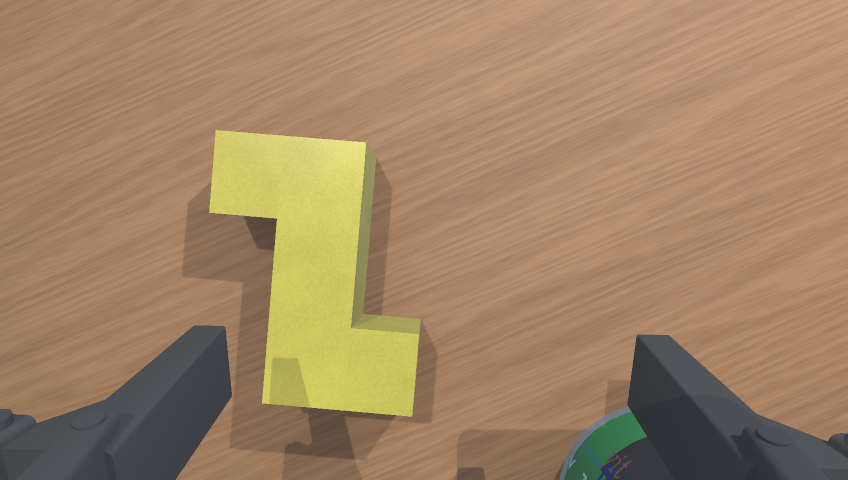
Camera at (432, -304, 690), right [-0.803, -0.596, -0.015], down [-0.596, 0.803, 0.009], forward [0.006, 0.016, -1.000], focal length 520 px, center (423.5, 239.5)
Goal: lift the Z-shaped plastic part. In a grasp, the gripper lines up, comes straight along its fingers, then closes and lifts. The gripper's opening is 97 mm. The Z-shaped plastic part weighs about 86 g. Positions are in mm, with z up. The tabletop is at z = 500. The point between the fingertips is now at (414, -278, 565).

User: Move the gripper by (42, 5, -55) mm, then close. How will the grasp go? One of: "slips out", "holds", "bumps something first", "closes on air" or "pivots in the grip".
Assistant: holds
